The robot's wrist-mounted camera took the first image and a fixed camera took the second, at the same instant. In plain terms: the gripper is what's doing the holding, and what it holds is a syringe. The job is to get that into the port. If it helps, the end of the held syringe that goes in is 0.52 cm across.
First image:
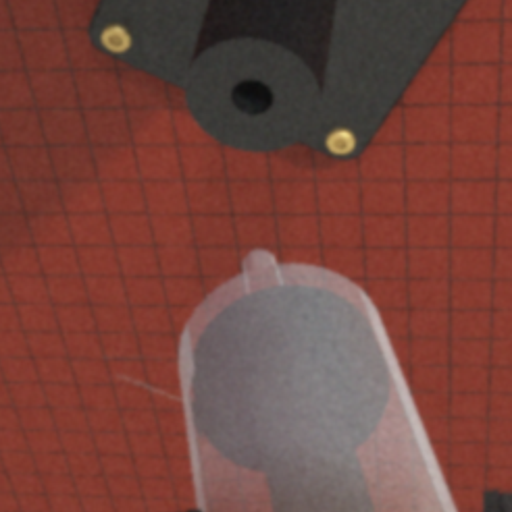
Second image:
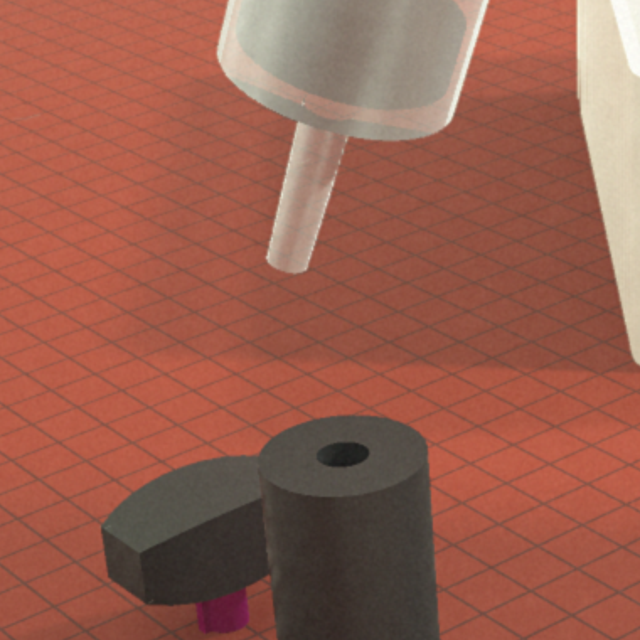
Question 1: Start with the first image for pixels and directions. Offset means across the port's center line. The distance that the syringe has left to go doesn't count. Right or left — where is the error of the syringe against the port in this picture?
Right

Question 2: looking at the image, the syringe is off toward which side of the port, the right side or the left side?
the right side

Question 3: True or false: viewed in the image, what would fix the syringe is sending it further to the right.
False

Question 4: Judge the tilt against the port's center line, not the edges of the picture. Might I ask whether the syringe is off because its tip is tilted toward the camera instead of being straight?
No

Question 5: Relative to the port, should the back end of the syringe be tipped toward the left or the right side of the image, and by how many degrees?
Toward the left side, 12 degrees

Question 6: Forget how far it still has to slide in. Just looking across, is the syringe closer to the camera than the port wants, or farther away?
farther away

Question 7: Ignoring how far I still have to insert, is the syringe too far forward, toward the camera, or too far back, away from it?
It's too far back.
